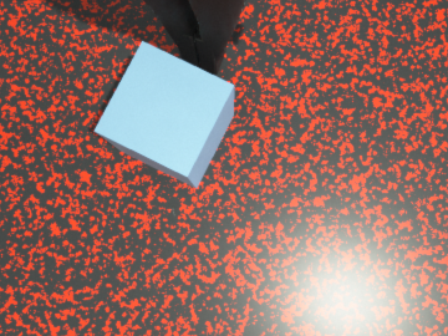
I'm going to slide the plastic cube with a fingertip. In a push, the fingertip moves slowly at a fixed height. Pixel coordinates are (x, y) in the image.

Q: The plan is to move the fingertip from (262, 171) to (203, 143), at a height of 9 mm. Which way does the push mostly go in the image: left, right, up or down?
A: left

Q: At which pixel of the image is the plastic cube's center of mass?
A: (172, 122)

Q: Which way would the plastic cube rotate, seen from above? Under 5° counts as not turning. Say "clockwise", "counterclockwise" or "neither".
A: neither
